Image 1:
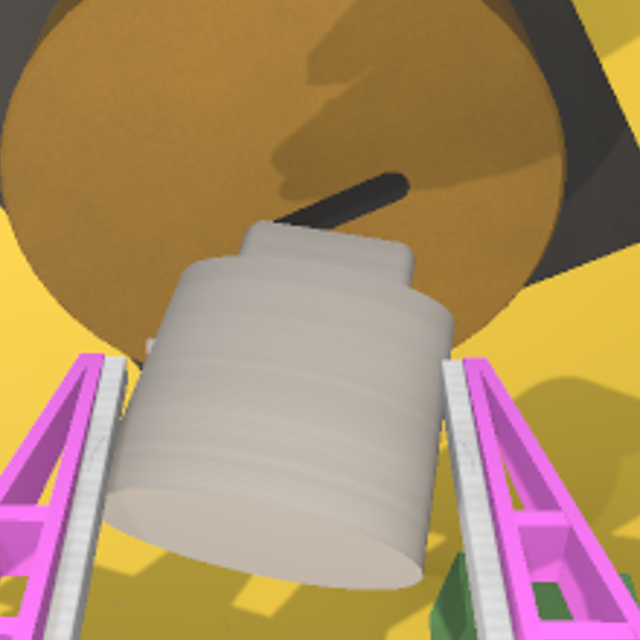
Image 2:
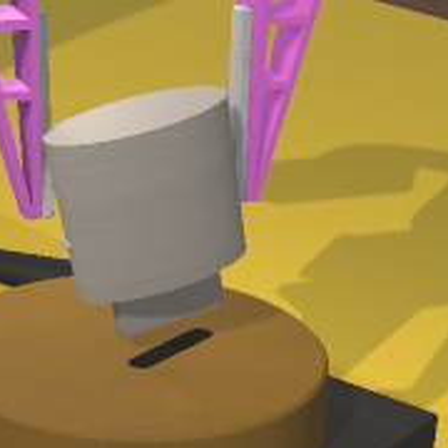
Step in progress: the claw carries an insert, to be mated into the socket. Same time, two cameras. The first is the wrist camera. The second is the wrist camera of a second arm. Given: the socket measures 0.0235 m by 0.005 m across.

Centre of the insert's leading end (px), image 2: (171,316)
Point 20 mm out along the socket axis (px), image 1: (333,318)
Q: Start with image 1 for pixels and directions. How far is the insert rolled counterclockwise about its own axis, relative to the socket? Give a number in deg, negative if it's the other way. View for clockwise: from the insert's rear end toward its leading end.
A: -29.5
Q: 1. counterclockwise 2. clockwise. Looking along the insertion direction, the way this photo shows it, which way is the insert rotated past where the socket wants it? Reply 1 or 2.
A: 2
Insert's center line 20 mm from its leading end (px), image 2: (155,224)
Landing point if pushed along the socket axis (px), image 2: (171,346)
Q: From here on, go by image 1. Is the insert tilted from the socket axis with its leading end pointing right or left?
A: Right
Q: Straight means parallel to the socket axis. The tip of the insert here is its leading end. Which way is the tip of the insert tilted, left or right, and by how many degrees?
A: Right, 12.8 degrees
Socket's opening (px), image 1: (329,213)
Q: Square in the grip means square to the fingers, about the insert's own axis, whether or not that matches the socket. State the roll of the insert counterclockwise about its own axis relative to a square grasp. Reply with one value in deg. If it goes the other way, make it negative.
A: 0.7
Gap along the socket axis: 6.3 mm
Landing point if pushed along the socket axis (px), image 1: (330,211)
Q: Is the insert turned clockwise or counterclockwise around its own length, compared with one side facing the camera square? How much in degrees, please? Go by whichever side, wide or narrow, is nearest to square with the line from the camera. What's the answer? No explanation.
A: Counterclockwise, 9.3°
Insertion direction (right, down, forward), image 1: [0.00, -0.49, 0.87]
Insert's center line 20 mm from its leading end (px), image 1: (297,364)
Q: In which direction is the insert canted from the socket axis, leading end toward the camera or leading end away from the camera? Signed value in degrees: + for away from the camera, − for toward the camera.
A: -5.8
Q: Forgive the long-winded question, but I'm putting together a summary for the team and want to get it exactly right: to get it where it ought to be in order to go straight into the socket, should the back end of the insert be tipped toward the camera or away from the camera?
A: Toward
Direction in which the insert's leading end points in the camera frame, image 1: [0.21, -0.57, 0.79]
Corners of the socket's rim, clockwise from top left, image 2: (122,362), (197,326), (217,333), (143,370)
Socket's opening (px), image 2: (171,347)
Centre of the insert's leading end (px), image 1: (331,241)
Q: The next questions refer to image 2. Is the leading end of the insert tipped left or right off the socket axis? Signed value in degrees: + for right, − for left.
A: 8.9
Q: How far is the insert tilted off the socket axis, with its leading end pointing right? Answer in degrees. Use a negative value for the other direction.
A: 8.9
